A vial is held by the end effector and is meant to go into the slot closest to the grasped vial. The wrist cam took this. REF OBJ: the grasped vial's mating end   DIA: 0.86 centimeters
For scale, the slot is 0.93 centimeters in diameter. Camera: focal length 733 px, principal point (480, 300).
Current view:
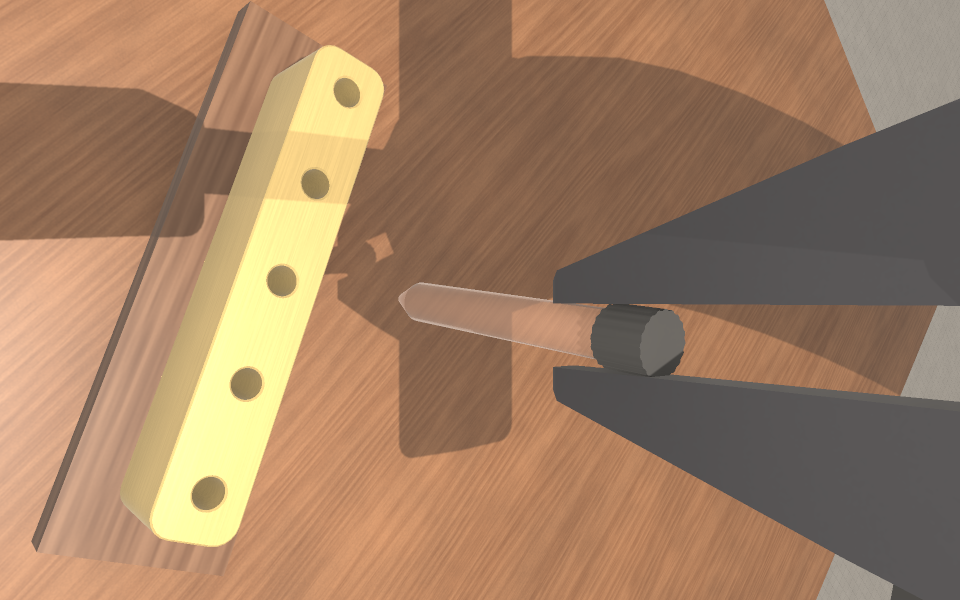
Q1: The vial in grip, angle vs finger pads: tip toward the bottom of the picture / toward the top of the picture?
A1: up
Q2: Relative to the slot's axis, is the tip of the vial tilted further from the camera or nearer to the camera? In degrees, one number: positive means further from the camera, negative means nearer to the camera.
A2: 0
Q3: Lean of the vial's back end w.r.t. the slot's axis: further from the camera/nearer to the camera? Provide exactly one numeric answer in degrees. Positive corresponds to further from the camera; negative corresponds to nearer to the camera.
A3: 0
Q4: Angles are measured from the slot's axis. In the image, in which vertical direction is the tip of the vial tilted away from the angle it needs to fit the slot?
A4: Up
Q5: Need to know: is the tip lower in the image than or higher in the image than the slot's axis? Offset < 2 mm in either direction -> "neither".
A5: lower
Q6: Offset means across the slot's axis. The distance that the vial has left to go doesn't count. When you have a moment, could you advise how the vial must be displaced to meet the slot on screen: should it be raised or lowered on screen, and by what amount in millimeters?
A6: Raised, 5.5 mm
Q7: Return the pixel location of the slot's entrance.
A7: (282, 280)
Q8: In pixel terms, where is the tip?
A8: (402, 298)
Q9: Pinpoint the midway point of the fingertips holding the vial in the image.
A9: (562, 334)
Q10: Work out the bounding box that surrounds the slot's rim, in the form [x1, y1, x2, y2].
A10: [268, 265, 297, 296]
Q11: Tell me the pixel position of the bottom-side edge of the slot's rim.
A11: (283, 296)
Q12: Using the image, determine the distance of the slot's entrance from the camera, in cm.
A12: 22.9 cm
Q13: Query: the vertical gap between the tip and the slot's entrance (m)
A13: 0.0678 m
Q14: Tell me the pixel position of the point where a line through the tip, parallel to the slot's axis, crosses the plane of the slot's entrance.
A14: (283, 298)
